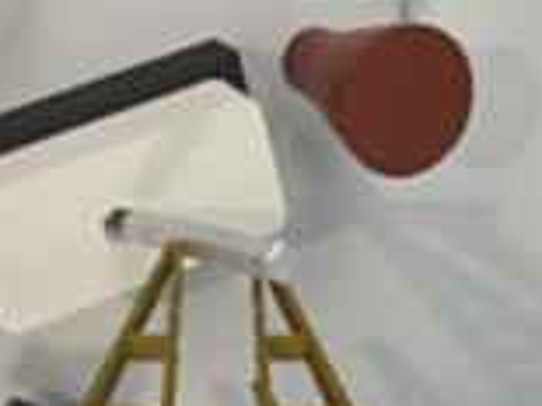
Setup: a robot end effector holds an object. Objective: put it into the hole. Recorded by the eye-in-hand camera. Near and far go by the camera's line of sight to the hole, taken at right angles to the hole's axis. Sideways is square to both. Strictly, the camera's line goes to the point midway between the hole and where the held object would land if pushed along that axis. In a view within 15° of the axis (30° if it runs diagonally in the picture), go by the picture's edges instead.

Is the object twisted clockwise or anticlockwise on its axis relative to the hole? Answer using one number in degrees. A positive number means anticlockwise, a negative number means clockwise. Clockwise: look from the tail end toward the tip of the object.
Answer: -13.7
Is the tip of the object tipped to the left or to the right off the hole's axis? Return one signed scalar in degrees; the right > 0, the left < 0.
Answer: -21.9
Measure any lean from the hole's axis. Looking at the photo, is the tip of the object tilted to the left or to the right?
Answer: To the left.
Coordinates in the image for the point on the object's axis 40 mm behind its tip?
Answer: x=250, y=255
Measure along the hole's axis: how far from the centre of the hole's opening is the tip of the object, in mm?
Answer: 5.5 mm
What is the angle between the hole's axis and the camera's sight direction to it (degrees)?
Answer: 25.5°
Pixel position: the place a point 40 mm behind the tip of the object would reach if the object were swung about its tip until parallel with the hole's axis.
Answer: x=188, y=307
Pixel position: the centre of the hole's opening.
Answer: x=121, y=226
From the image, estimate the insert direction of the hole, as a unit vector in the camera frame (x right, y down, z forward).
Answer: [-0.33, -0.24, 0.91]
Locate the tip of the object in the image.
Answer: x=136, y=226
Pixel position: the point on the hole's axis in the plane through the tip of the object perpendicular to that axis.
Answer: x=127, y=235
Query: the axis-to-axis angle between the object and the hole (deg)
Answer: 21.9°
